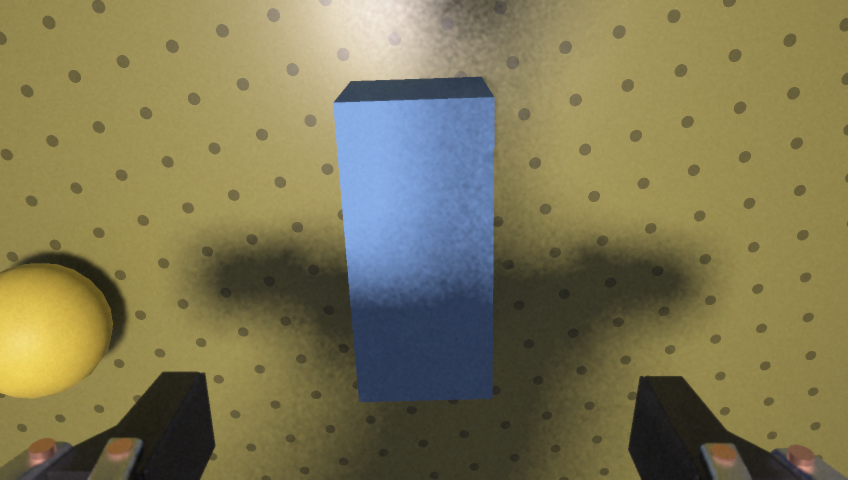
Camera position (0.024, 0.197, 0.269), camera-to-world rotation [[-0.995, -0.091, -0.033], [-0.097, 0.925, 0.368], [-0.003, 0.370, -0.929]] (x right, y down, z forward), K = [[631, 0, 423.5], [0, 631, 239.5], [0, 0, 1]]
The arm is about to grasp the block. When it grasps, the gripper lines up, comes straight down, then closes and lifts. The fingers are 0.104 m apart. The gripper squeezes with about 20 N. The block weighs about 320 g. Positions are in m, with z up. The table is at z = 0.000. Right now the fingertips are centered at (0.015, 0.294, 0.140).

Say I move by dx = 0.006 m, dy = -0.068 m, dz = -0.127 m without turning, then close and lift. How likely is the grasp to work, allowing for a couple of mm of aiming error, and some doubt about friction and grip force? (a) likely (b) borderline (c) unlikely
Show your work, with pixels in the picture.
Open fingertips: (292, 64) and (557, 66)
Their height above the table: 0.012 m
Way in: clear.
The fingers overlap it by 0.041 m from their tips.
Width at the pads: 0.054 m
Once gripped, the pads press on it head-on.
Weight: about 320 g
Center of mass: (420, 238), 0.060 m horizontally from the middle of where it's gripped
The pads can hold that.
Answer: a
